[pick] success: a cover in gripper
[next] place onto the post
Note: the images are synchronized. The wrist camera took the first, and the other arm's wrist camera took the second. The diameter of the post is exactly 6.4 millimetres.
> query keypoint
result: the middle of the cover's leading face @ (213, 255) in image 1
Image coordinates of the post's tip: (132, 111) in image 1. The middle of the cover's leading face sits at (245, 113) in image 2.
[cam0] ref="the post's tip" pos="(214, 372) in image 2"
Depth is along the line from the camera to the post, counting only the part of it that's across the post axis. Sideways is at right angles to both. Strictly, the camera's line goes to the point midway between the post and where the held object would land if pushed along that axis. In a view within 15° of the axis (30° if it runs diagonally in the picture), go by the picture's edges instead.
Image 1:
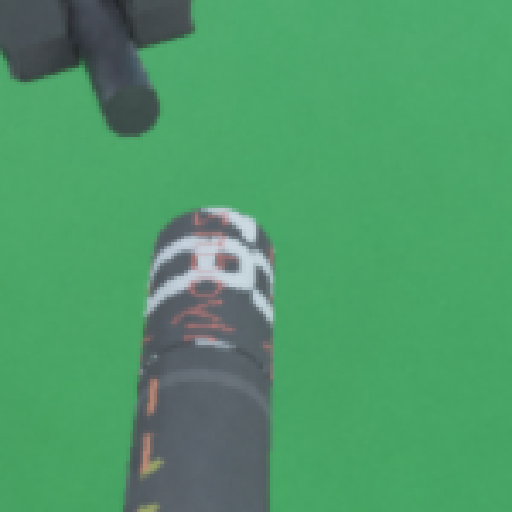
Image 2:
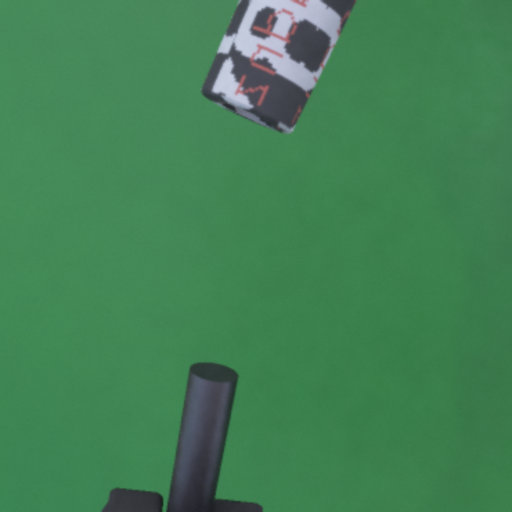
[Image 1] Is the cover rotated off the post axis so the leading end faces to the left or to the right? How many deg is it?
right, 16.4°
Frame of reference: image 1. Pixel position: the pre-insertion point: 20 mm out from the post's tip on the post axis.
(170, 202)
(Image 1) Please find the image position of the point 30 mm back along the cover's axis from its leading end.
(197, 493)
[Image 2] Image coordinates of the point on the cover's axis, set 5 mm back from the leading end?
(265, 68)
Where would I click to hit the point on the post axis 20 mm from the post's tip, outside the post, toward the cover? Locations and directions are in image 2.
(241, 218)
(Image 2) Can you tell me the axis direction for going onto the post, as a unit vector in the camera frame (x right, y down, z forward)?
[-0.12, 0.94, 0.33]
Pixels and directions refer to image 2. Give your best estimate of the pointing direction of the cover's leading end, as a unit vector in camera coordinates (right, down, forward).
[-0.40, 0.87, 0.30]
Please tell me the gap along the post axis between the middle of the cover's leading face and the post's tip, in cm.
3.15 cm
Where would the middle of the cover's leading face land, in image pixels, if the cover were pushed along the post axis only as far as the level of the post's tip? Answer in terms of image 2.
(201, 371)
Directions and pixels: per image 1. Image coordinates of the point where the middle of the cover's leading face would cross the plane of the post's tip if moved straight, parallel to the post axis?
(146, 102)
